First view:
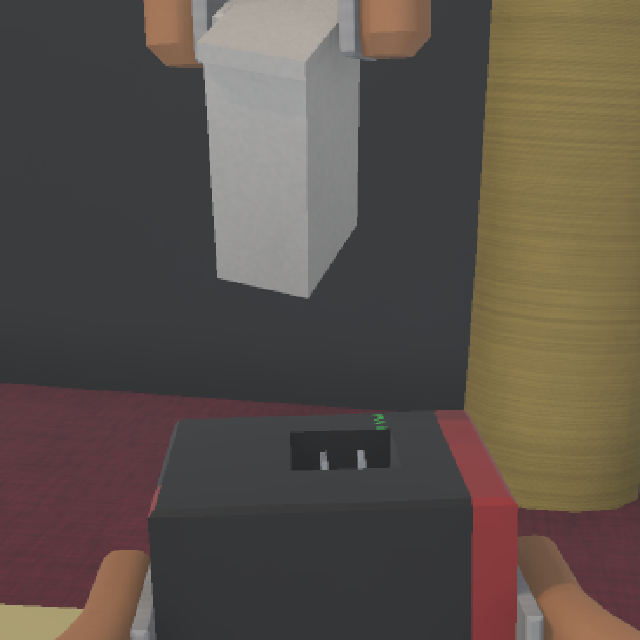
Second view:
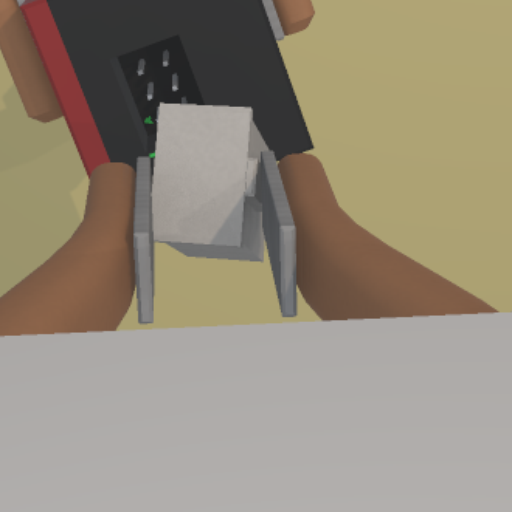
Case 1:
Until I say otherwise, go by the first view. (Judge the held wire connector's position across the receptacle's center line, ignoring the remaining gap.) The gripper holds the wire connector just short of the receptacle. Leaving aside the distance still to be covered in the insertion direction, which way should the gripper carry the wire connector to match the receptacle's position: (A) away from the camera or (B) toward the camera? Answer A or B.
B

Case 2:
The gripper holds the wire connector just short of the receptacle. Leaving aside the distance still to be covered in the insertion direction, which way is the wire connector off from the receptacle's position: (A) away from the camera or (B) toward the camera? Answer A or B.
A

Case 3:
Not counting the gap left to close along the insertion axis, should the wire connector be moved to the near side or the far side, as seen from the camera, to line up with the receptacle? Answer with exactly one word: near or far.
near

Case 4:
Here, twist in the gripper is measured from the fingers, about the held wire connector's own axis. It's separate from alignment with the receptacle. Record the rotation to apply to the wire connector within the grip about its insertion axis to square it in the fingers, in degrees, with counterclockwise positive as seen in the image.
+8°

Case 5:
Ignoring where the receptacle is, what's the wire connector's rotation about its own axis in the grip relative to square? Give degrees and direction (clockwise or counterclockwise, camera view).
8° clockwise

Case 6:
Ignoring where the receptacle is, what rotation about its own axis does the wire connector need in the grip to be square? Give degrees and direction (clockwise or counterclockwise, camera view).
8° counterclockwise

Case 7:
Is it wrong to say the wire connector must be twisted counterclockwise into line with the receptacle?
No

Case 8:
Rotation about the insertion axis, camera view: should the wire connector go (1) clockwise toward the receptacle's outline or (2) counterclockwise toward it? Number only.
2

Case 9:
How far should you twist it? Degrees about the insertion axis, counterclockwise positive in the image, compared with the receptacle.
+23

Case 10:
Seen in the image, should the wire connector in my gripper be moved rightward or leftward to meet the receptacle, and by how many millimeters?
Rightward, 5 mm

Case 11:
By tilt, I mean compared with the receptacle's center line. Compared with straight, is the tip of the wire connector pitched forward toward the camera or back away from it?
The tip is pitched back away from the camera.

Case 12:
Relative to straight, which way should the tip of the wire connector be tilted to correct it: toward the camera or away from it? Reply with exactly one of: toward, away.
toward

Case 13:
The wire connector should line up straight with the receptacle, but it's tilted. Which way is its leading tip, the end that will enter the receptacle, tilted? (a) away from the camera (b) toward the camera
a
